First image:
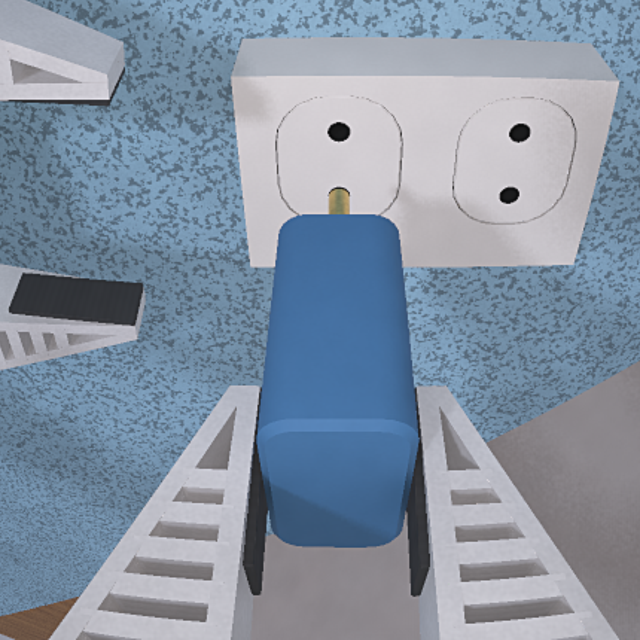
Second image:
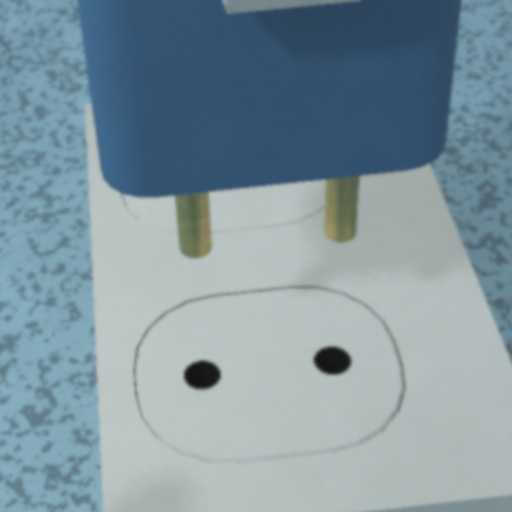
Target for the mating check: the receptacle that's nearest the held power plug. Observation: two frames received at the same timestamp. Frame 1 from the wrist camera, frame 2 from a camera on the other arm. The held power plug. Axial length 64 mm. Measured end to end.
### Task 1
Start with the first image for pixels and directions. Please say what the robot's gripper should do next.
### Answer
It's lined up and straight, so guide it straight in.
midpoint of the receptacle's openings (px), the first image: [339, 164]
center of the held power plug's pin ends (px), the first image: [339, 230]
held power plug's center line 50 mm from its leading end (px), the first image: [338, 422]
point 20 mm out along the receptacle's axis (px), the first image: [339, 214]
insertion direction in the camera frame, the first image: [0.03, -0.59, 0.80]
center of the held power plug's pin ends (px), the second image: [268, 241]
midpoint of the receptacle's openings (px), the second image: [267, 367]
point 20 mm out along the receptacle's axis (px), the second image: [265, 270]
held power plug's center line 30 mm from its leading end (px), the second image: [264, 52]
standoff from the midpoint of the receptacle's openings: 25.3 mm
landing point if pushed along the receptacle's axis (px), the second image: [269, 367]
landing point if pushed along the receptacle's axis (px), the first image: [339, 166]
